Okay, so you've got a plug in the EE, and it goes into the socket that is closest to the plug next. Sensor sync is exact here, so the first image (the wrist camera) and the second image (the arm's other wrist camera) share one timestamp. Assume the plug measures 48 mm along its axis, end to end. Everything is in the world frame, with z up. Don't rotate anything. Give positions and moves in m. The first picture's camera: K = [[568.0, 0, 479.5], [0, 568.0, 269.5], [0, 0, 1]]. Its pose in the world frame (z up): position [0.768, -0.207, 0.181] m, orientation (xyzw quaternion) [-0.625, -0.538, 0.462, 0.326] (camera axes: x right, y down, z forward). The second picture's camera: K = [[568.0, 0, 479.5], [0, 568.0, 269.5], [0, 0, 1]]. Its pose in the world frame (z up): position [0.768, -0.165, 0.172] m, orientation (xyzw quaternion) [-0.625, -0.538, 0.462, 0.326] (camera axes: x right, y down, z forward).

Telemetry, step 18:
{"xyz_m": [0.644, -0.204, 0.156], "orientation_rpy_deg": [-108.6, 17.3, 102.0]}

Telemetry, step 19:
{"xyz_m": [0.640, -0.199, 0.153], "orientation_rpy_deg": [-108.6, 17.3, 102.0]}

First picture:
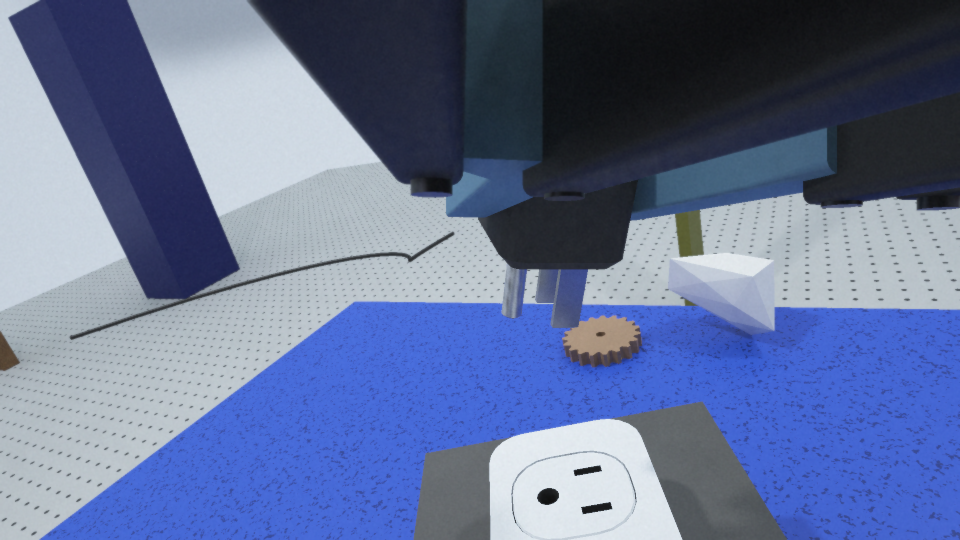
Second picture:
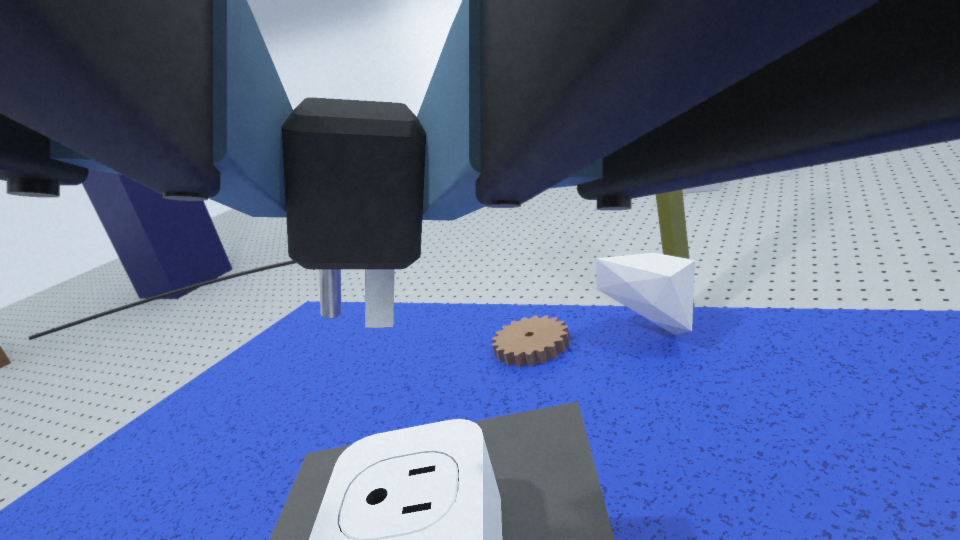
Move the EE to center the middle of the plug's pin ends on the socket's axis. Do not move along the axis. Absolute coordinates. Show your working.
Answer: Now at [0.640, -0.199, 0.153]
Move by [0.012, -0.001, 0.000]
x: 0.640 + 0.012 = 0.652
y: -0.199 - 0.001 = -0.200
z: 0.153 + 0.000 = 0.153
Answer: [0.652, -0.200, 0.153]
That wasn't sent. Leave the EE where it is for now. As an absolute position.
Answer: [0.640, -0.199, 0.153]
